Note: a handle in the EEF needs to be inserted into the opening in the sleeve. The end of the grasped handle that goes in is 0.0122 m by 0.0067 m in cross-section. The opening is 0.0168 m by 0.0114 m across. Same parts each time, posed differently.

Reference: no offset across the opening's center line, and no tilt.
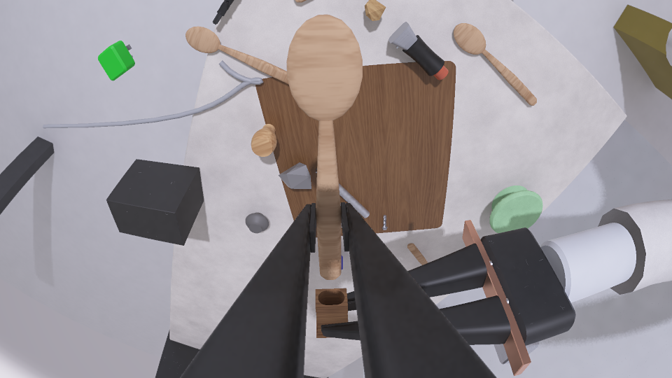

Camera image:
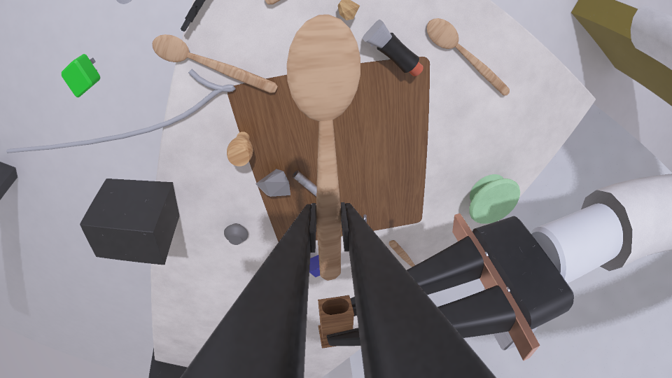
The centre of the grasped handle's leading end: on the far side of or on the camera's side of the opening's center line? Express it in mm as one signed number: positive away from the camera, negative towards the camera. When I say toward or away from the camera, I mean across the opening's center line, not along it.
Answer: 7.3
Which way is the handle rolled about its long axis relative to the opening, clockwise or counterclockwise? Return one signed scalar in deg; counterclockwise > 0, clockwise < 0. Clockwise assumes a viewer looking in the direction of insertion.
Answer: 5.7
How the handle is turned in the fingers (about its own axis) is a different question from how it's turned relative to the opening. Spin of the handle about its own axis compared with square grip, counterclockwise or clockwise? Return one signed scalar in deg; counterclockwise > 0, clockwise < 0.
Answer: 13.6
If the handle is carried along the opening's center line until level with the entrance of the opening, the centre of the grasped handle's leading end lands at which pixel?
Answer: [331, 296]

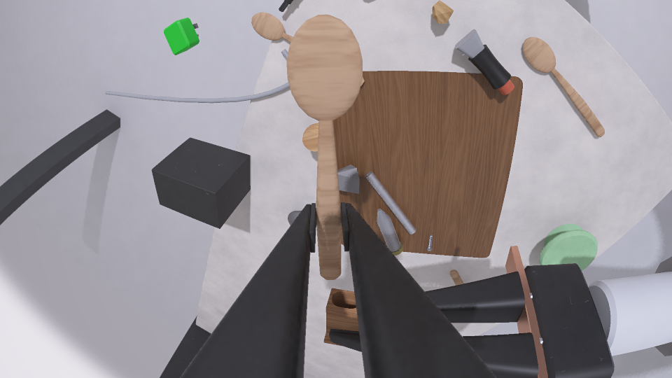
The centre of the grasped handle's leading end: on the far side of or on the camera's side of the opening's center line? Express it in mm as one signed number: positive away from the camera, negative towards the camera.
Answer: 12.1
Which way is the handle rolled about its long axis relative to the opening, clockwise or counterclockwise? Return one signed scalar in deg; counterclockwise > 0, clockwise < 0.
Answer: 12.9
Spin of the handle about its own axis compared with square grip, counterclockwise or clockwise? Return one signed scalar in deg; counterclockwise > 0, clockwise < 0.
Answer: -1.2
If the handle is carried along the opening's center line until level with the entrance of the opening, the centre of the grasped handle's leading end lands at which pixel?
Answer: [330, 283]

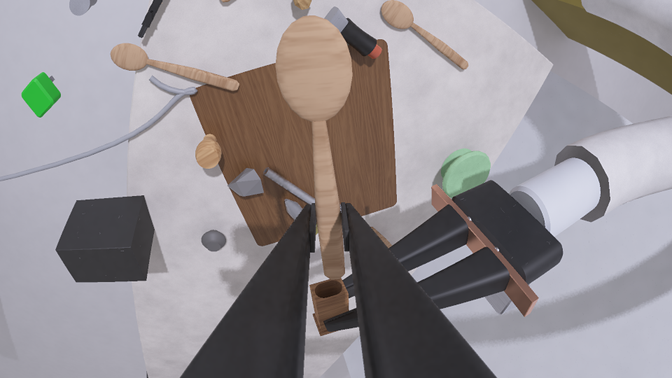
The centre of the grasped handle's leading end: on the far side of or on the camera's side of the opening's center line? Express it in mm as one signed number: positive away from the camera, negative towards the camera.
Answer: 1.5
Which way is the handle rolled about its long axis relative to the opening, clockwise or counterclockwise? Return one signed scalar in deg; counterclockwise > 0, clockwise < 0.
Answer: -16.7
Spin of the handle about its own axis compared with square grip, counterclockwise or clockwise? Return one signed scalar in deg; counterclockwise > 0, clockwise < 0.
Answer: 0.0
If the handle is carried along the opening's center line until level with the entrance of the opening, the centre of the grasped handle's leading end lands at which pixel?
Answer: [335, 286]

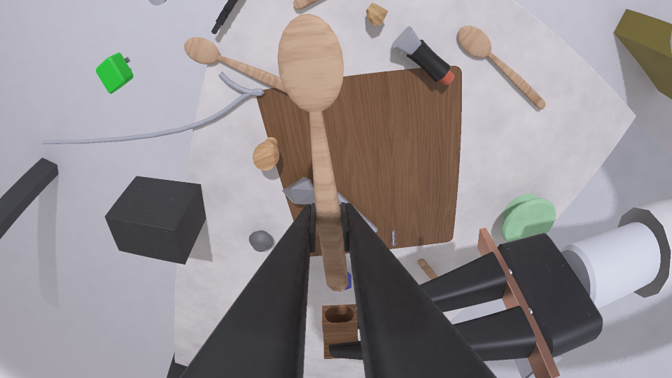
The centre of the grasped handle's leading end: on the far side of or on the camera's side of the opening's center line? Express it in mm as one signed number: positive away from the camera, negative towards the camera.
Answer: 7.4
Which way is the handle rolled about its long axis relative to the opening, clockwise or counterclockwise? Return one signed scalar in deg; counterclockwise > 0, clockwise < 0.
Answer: -13.2
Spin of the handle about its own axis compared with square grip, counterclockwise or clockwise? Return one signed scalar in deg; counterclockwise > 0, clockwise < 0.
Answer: -13.7
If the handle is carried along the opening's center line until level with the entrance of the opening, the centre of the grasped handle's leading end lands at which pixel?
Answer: [339, 304]

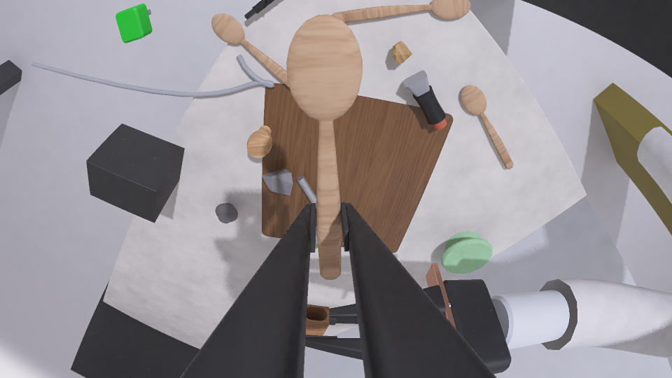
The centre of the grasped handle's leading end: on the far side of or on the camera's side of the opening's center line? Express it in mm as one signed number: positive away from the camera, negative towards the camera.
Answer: -5.0
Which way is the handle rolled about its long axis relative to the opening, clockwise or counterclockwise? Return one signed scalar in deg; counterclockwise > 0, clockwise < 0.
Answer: 1.8
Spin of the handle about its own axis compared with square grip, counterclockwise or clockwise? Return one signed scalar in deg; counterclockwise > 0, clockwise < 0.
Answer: 1.7
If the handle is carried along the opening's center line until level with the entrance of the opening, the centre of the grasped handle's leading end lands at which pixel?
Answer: [311, 318]

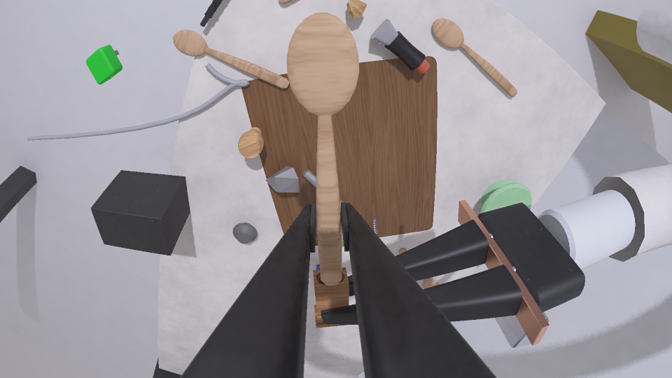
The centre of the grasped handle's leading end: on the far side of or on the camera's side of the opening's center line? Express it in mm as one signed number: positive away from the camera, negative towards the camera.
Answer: -6.9
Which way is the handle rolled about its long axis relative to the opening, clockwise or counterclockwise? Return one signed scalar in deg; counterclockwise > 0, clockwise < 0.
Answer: -4.2
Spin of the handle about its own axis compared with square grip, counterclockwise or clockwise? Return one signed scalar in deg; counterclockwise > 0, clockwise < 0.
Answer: 0.0
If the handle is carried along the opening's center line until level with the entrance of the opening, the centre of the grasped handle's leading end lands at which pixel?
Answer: [331, 285]

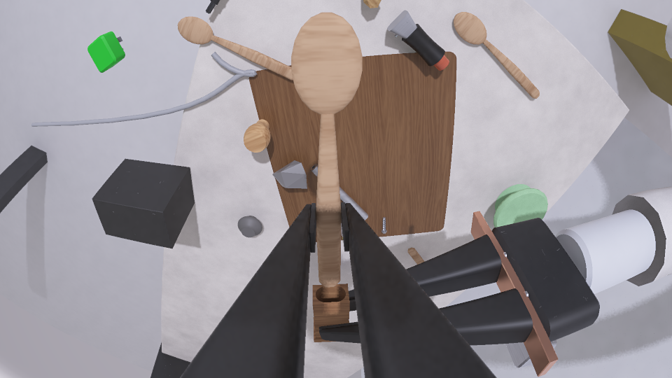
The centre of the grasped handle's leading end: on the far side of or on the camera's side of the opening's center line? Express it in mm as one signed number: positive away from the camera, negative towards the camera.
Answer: 6.6
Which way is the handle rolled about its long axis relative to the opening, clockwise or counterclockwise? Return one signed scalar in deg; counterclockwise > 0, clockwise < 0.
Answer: 2.9
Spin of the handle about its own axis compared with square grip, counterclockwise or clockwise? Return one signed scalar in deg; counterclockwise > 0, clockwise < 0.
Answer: 3.9
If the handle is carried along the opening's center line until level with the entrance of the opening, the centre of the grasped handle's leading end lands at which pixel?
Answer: [329, 284]
